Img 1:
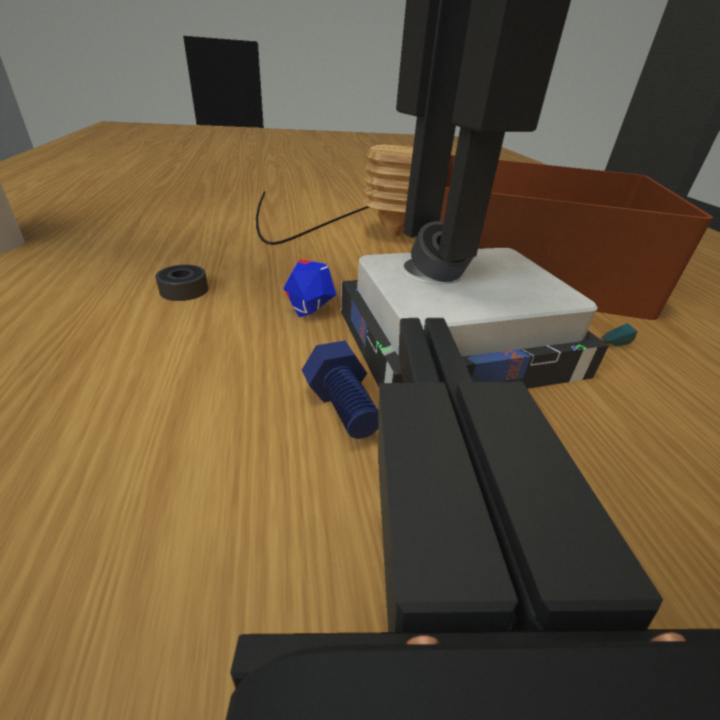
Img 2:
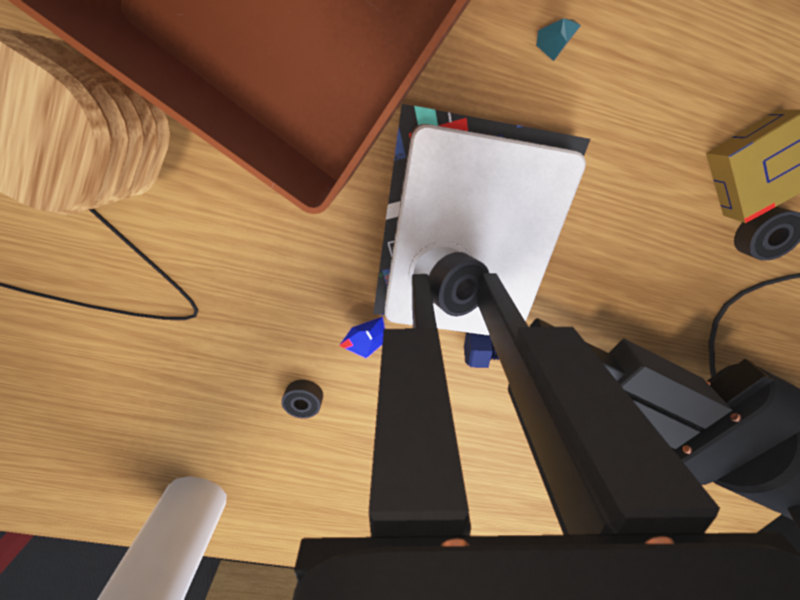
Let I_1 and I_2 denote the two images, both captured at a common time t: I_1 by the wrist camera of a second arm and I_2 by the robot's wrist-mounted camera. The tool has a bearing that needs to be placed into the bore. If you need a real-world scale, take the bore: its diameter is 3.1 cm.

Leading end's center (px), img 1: (438, 259)
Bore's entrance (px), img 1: (431, 268)
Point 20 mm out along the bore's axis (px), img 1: (437, 232)
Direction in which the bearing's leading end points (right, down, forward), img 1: [-0.23, 0.49, 0.84]
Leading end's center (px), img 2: (452, 280)
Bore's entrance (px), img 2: (442, 274)
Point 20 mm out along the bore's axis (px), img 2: (446, 291)
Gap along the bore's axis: 6.9 mm
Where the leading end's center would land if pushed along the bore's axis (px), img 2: (450, 274)
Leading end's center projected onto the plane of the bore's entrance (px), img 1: (435, 271)

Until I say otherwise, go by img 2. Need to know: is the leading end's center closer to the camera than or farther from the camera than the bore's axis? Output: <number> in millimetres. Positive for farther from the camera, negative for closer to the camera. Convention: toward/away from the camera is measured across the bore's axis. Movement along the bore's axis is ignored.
1.5

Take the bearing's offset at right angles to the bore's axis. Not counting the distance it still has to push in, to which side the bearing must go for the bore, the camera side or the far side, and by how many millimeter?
To the camera side, 1.5 mm.

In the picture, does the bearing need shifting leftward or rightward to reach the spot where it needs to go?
It needs shifting leftward.

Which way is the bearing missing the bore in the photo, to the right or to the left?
It's missing it to the right.

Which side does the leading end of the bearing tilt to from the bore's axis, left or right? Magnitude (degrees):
Left, 24.5°

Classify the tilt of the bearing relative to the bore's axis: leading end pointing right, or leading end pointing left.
Left

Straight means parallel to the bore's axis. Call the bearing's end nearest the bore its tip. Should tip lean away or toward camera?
away

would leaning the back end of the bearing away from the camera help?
no
